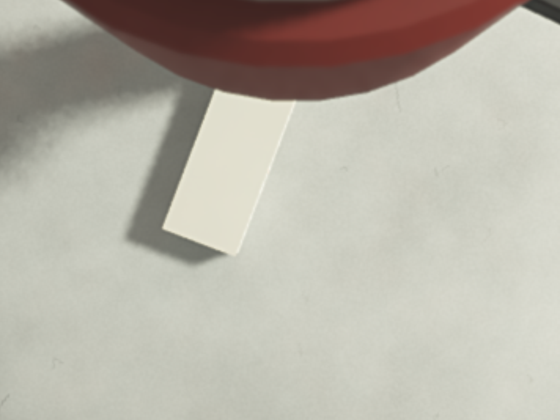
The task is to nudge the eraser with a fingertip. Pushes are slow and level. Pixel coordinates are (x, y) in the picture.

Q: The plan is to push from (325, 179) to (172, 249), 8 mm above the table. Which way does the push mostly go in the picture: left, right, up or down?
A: left

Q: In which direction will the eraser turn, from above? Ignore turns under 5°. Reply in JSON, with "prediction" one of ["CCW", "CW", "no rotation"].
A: {"prediction": "CW"}
